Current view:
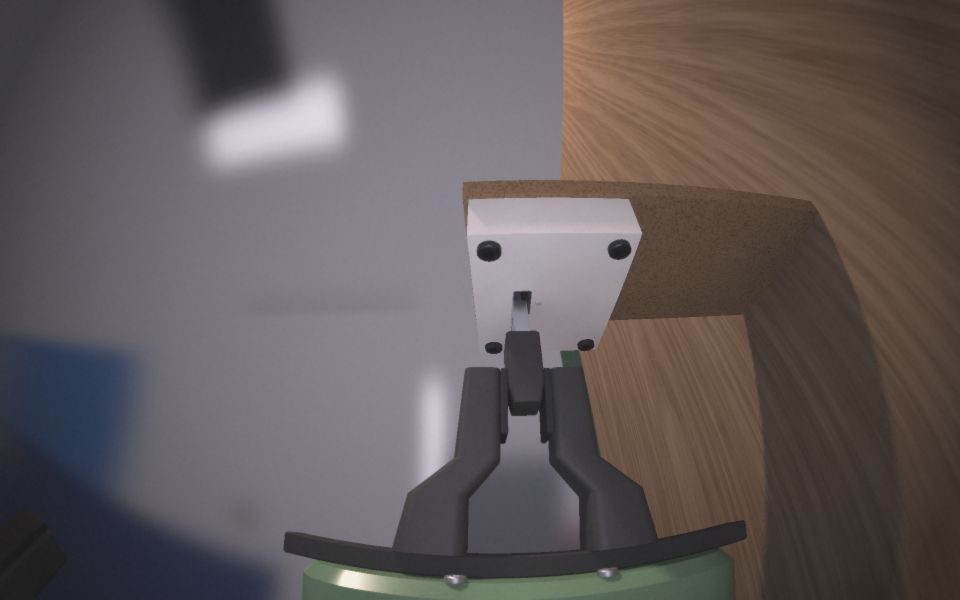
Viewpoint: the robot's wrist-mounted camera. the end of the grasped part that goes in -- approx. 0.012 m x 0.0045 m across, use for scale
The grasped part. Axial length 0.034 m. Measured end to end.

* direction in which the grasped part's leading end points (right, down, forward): [-0.01, -0.78, 0.62]
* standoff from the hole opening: 0 mm

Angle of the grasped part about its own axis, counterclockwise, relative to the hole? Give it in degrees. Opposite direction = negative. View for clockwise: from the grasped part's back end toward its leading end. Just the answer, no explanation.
-3
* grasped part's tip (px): [518, 311]
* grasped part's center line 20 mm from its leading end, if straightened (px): [521, 367]
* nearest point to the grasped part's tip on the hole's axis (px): [521, 304]
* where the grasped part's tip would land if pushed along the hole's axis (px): [518, 310]
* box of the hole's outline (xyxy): [513, 291, 530, 314]
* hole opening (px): [521, 303]
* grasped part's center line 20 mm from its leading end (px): [522, 365]

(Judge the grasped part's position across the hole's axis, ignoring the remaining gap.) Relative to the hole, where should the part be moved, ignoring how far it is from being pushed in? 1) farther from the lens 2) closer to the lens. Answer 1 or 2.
2

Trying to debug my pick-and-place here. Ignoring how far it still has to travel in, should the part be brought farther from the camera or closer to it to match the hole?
Closer

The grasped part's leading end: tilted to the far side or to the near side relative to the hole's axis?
far side

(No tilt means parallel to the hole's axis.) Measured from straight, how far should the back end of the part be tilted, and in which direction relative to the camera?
3°, away from the camera

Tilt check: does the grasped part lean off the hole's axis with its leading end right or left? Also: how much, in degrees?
1° left
